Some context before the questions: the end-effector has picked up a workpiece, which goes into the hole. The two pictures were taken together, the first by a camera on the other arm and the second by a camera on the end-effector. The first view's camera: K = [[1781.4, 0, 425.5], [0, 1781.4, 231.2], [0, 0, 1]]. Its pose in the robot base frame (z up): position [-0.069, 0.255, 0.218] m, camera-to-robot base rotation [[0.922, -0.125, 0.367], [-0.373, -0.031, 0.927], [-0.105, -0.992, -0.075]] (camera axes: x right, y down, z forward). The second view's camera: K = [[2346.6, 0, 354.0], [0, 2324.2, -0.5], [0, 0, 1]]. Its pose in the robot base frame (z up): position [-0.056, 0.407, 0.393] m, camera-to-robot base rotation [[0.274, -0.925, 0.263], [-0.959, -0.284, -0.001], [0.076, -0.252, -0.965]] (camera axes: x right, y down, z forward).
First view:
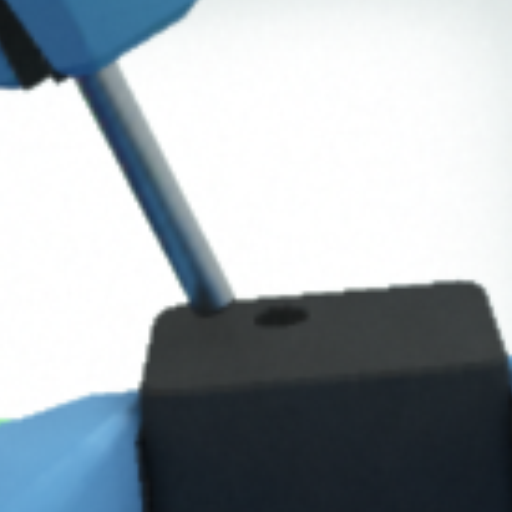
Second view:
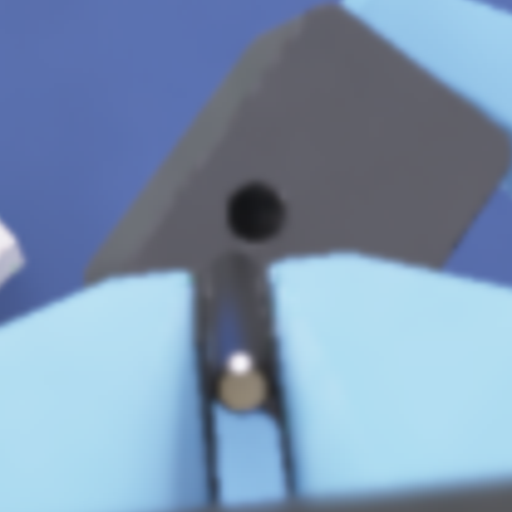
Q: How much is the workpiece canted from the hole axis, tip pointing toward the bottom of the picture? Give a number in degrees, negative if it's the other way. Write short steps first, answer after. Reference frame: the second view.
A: Tip at [233, 274]
30 mm back along its center line: [242, 386]
If it were straight, that would be at [330, 264]
The difference has a component of 122.0 px toward the bottom of the picture
At about 14.38 px/mm, that's 122.0 / 14.38 = 8.5 mm
Its tail end leans asin(8.5 / 30) = 16° that way, so its tip points toward the top of the picture
Final answer: -16
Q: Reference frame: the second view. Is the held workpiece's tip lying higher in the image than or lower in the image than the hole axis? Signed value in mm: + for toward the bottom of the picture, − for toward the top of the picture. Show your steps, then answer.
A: Tip at [233, 274], hole at [256, 213]
Gap along the axis ≈ 1.6 mm
Pushed straight in, it lands at [228, 275]
Its miss has a component of 61.7 px toward the bottom of the picture
Scale that way ≈ 12.01 px/mm
Offset = 61.7 / 12.01 = 5.1 mm
Final answer: 5.1
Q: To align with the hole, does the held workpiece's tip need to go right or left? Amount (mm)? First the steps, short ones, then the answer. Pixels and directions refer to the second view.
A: Tip at [233, 274], hole at [256, 213]
Gap along the axis ≈ 1.6 mm
Pushed straight in, it lands at [228, 275]
Its miss has a component of 27.2 px left
Scale that way ≈ 11.76 px/mm
Offset = 27.2 / 11.76 = 2.3 mm
Final answer: 2.3 mm right
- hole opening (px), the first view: [280, 316]
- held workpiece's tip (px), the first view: [217, 308]
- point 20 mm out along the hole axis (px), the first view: [260, 101]
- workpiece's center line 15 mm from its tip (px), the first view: [142, 162]
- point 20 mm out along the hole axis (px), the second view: [319, 200]
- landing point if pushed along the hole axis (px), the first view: [219, 325]
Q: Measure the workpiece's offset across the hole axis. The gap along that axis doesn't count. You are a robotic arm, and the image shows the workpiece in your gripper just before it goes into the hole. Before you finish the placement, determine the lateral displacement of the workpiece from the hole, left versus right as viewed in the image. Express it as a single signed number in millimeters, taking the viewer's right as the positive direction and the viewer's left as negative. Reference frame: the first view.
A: -5.6 mm
